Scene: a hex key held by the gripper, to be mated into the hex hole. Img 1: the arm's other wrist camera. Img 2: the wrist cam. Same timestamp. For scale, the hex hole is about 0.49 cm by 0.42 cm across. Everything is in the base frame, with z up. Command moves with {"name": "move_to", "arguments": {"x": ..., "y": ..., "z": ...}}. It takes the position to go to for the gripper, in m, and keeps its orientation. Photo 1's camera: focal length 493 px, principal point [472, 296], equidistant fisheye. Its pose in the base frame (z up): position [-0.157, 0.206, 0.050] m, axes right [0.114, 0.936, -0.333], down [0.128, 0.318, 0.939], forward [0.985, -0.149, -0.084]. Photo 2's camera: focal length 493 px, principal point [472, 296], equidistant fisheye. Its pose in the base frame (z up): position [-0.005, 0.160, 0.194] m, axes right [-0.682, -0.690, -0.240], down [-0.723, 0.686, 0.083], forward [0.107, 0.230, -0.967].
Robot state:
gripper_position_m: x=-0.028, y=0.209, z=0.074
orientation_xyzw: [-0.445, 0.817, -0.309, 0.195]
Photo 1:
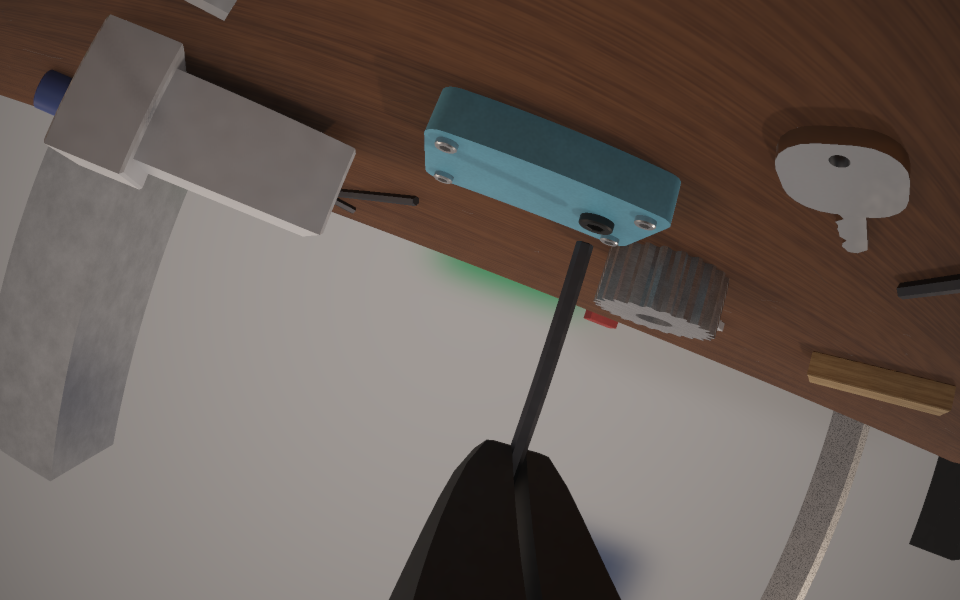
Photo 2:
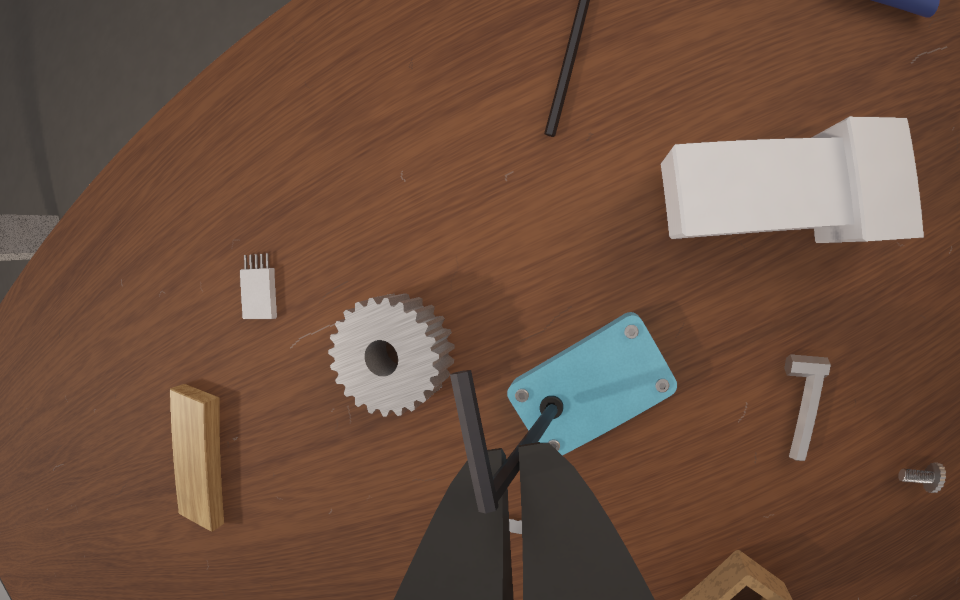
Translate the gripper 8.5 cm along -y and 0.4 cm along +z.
{"name": "move_to", "arguments": {"x": -0.028, "y": 0.124, "z": 0.078}}

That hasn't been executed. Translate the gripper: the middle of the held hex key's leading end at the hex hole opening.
{"name": "move_to", "arguments": {"x": -0.028, "y": 0.210, "z": 0.070}}
